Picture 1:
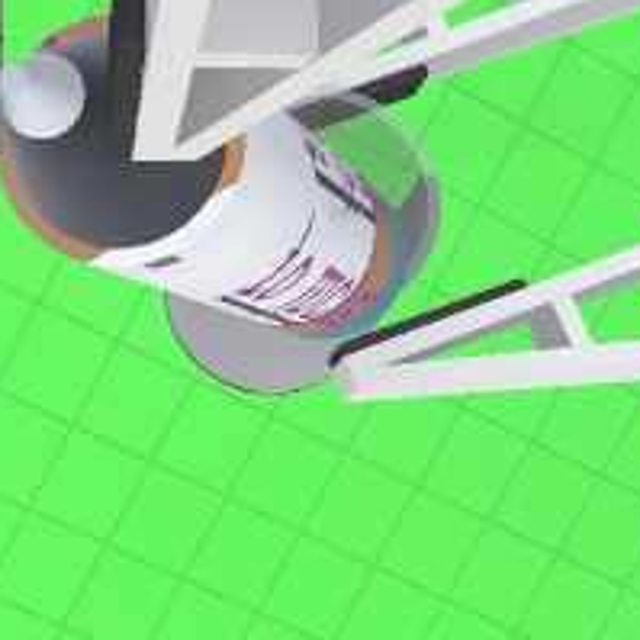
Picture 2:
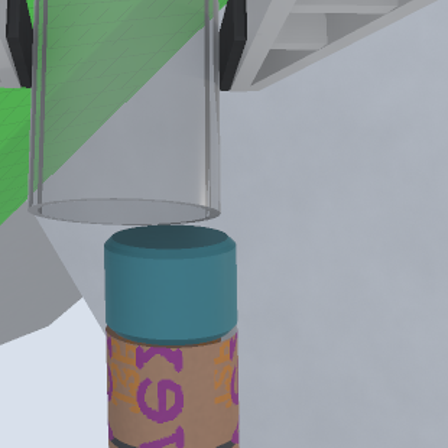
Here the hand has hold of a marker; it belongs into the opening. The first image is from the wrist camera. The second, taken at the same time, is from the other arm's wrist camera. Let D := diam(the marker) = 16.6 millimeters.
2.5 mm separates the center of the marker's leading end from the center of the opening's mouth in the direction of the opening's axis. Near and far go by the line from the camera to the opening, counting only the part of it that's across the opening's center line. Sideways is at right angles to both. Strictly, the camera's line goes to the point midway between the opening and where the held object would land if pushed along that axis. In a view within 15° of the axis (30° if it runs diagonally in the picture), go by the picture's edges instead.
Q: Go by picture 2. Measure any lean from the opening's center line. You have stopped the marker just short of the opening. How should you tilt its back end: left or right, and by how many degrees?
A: Left, 2°

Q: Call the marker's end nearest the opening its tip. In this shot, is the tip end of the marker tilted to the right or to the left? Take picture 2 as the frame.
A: It's tilted to the left.

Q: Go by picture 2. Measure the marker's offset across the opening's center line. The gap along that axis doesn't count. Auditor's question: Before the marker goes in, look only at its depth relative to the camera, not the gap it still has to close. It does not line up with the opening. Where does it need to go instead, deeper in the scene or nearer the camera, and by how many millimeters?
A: Nearer the camera, 2.6 mm

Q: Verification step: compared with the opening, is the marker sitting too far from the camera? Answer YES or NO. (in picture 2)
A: YES

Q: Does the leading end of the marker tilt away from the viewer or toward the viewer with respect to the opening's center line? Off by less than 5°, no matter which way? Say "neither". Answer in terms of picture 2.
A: toward

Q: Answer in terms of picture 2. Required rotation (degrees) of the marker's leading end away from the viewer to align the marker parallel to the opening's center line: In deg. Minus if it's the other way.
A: +19
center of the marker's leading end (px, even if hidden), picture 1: [323, 255]
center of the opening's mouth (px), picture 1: [320, 199]
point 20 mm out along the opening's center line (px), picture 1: [351, 144]
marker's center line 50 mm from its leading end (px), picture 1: [232, 203]
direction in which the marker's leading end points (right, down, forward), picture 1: [0.32, 0.13, 0.94]
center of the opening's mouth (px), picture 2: [123, 212]
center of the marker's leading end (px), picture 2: [169, 236]
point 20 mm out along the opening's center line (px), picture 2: [121, 379]
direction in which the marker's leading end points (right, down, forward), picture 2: [-0.03, -1.00, -0.06]
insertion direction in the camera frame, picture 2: [0.03, -0.97, 0.26]
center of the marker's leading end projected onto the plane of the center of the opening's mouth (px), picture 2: [169, 216]
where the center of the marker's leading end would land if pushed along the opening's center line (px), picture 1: [319, 261]

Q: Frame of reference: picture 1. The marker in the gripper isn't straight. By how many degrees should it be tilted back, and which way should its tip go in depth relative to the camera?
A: 16°, tip toward the camera

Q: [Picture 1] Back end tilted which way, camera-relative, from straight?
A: Toward the camera.
